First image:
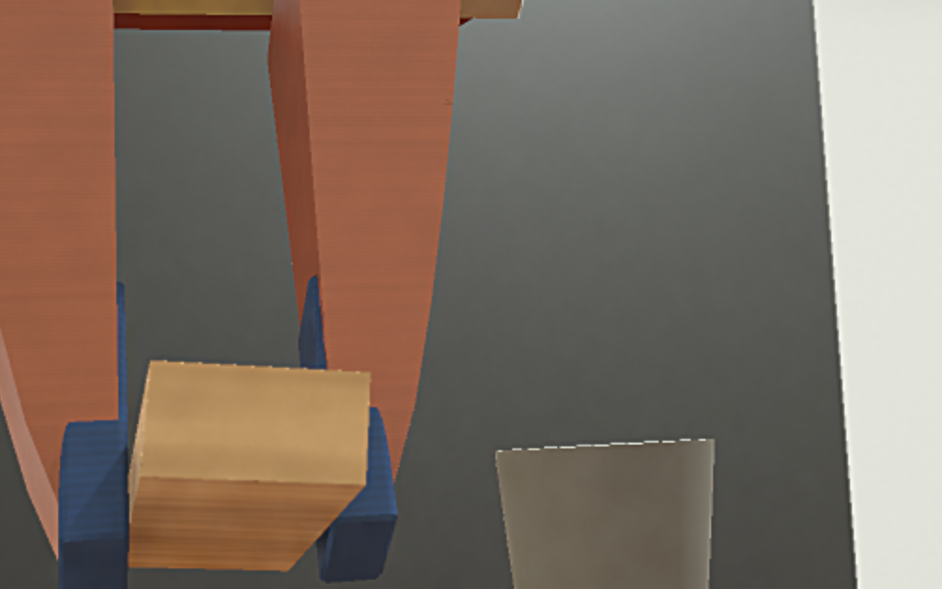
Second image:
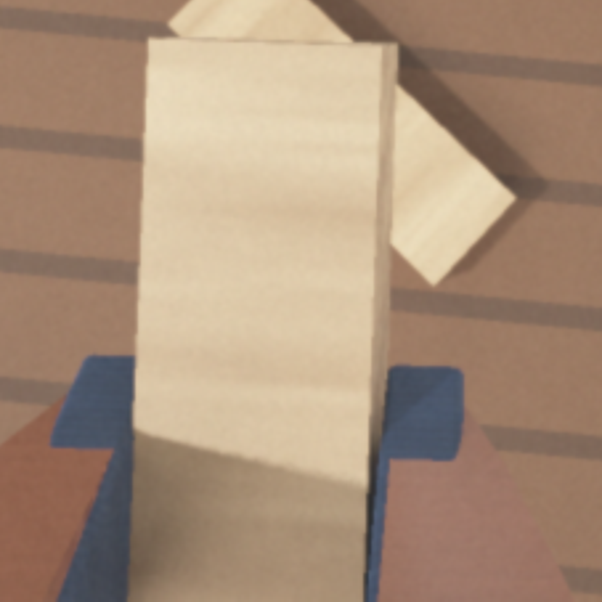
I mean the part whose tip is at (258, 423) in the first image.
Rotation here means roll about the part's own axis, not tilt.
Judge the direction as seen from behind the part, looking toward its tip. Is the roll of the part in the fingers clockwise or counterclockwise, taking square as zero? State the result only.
counterclockwise

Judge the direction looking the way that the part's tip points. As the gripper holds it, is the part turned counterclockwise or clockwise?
counterclockwise

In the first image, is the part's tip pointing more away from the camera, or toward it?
toward

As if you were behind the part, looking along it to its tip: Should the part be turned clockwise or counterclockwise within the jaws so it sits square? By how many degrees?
clockwise, 5.6°

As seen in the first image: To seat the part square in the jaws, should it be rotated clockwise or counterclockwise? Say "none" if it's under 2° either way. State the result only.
counterclockwise
